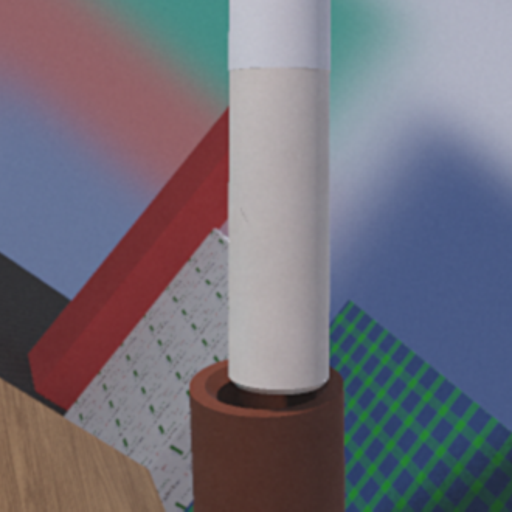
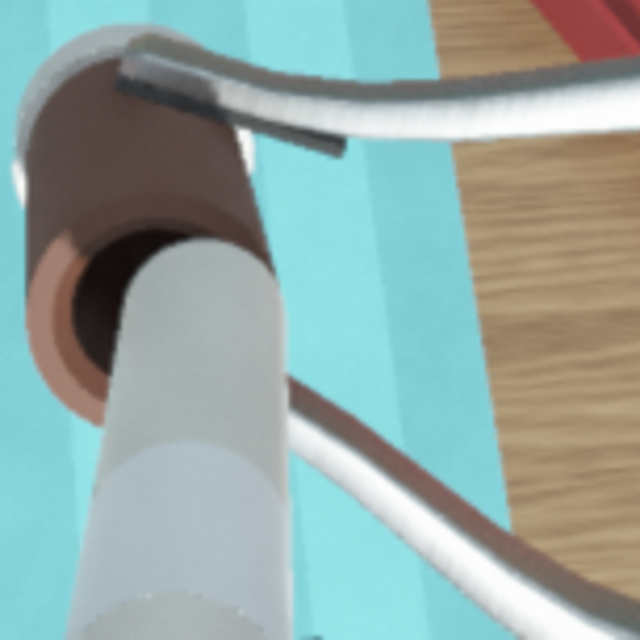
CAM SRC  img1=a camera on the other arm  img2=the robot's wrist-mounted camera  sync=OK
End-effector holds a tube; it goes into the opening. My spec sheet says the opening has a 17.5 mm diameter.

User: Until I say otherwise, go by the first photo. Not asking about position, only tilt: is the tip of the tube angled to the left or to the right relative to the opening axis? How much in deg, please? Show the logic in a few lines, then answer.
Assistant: Tip at (278, 380)
50 mm back along its center line: (279, 82)
If it were straight, that would be at (272, 82)
The difference has a component of 7.6 px to the right
At about 6.1 px/mm, that's 7.6 / 6.1 = 1.2 mm
Its rear end leans asin(1.2 / 50) = 1° that way, so its tip points to the left
=> left, 1 degree
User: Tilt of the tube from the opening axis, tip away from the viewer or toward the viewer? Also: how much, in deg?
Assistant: toward, 7 degrees
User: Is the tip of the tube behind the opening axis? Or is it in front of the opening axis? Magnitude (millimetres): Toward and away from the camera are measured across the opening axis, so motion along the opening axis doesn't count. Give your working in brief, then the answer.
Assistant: The first photo: tip at (278, 380), opening at (266, 382)
The second photo: tip at (205, 316), opening at (154, 316)
Let g be the gap along the axis, d the offset away from the first photo's camera, and s the offset to the right in the first photo
s ≈ 2.2 mm
In the first photo it looks 0.3 mm out along the axis: 0.92 g + 0.39 d = 0.3
In the second photo it looks 5.1 mm across the axis (right is positive): -0.91 d + 0.41 s = 5.1
Solving: g = 2.3 mm, d = -4.6 mm
=> in front, 4.6 mm
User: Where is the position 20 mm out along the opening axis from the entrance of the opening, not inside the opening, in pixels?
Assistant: (263, 270)
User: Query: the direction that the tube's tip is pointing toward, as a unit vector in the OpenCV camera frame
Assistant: [0.00, 1.00, 0.01]
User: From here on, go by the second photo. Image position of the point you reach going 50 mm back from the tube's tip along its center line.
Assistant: (188, 531)
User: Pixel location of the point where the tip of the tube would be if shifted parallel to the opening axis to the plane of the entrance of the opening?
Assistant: (203, 307)
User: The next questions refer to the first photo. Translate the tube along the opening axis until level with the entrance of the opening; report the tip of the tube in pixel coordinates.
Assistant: (279, 393)
